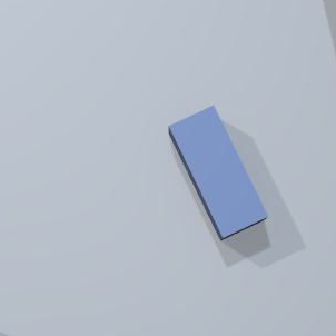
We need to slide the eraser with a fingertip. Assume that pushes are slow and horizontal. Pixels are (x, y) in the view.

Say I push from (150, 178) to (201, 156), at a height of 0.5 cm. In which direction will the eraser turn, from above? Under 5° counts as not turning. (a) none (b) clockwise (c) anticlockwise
b
